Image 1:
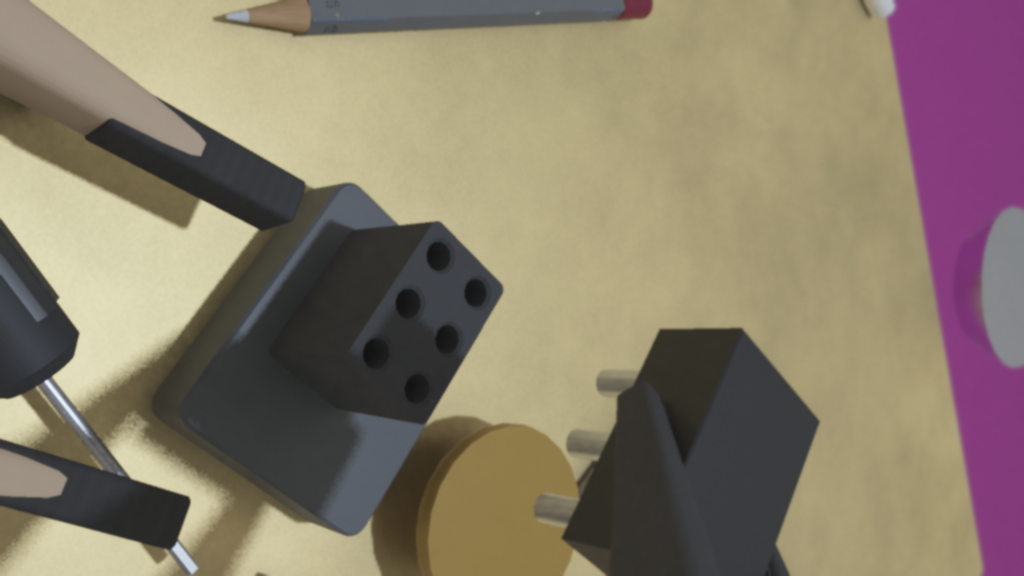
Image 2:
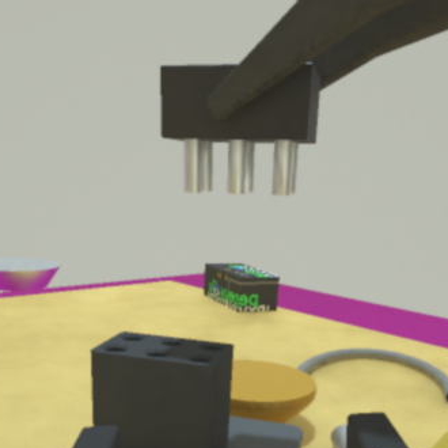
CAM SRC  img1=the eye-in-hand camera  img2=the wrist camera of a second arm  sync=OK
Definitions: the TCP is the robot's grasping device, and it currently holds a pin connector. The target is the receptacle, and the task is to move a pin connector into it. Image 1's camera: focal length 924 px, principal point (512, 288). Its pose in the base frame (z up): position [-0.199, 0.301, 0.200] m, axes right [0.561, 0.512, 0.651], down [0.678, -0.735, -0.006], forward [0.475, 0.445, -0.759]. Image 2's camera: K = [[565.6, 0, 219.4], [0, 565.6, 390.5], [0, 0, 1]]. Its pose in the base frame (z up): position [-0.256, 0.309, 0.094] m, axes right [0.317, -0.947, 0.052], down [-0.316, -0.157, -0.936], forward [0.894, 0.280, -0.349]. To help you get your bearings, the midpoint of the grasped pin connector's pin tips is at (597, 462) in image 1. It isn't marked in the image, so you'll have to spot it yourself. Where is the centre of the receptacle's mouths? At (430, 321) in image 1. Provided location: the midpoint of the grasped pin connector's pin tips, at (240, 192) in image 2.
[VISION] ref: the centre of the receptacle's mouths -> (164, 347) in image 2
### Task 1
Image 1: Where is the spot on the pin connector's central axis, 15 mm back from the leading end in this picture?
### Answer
(666, 471)
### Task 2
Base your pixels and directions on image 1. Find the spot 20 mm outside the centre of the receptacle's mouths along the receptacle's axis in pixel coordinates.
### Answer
(493, 324)
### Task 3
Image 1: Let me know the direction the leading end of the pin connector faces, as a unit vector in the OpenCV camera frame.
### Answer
[-0.65, 0.04, 0.76]
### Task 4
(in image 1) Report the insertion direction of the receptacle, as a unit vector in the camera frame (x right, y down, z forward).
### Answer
[-0.65, 0.01, 0.76]
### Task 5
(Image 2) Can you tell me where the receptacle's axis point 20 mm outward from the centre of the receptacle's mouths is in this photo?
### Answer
(166, 275)
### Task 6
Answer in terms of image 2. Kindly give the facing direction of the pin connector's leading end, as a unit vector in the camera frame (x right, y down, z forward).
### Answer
[-0.02, 0.93, 0.37]
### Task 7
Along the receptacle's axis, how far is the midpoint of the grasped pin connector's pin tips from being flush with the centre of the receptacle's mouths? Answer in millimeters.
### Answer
41.5 mm
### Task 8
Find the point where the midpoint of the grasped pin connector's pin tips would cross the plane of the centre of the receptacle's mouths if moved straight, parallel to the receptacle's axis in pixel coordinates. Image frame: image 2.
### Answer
(231, 338)
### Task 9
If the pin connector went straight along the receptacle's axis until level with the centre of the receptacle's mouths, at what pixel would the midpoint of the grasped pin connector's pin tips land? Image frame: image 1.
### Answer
(449, 434)
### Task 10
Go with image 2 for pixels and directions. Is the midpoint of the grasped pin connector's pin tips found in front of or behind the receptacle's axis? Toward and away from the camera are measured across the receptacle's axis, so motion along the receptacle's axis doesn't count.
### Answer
Behind
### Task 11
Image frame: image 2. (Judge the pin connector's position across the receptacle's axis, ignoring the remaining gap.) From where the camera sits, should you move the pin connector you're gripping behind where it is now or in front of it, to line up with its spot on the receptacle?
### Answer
In front
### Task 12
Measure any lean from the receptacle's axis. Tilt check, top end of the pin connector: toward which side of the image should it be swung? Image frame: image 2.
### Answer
Right
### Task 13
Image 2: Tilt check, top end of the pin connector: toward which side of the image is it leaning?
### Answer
Left
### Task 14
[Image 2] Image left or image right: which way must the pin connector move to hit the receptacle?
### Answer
Image left
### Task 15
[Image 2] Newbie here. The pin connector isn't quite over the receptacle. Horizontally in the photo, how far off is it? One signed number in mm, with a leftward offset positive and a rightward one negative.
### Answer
-19.2 mm
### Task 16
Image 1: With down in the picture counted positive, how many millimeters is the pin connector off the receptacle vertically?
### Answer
21.8 mm
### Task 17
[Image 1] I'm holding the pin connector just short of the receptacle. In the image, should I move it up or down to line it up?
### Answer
up
